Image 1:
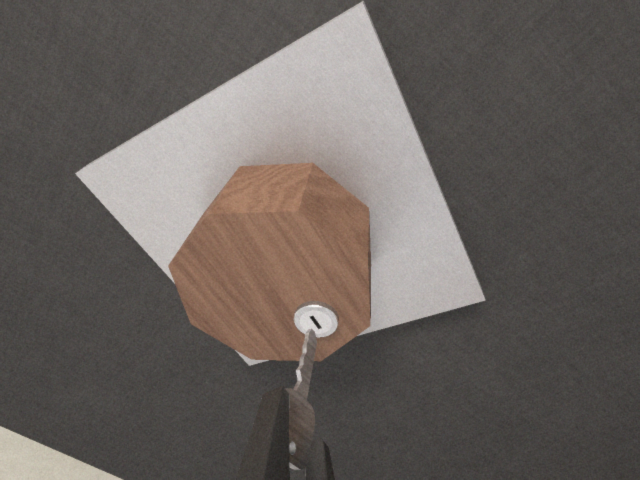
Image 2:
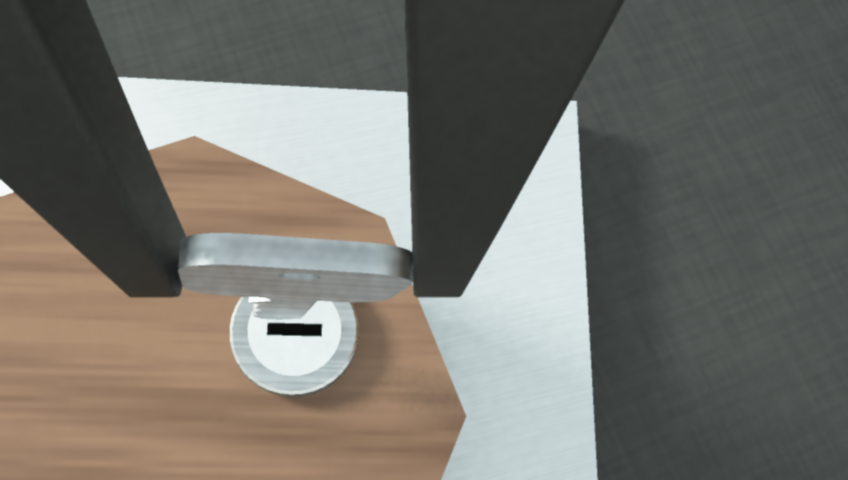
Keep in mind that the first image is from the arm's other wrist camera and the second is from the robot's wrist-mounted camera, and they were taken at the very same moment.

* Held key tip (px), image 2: (271, 313)
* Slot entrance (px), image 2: (294, 329)
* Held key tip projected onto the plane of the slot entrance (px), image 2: (274, 324)
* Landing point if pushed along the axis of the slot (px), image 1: (313, 317)
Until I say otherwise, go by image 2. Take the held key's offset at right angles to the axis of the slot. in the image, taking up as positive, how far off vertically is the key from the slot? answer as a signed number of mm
+0.7 mm
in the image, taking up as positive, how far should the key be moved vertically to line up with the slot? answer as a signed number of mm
-0.7 mm
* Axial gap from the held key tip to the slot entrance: 7.6 mm
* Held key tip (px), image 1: (311, 330)
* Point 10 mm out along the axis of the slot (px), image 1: (312, 340)
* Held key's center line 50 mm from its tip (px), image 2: (304, 254)
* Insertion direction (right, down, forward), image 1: [0.11, -0.57, 0.82]
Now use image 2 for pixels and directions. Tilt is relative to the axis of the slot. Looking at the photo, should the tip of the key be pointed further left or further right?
It should be pointed further right.
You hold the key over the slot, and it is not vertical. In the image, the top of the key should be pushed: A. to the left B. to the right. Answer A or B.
A
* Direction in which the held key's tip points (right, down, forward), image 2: [-0.23, 0.19, 0.95]
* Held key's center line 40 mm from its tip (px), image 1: (292, 429)
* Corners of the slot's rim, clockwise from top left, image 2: (267, 322), (322, 323), (321, 336), (266, 335)
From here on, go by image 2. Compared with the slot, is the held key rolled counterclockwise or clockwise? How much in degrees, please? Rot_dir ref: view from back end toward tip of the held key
0°
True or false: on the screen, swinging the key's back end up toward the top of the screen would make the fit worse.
False
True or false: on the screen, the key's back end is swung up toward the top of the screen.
False
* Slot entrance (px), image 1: (315, 322)
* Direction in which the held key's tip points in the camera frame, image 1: [0.15, -0.70, 0.70]
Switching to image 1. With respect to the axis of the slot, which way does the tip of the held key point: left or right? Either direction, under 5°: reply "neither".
neither
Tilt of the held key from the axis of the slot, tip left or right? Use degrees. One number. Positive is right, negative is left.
+1
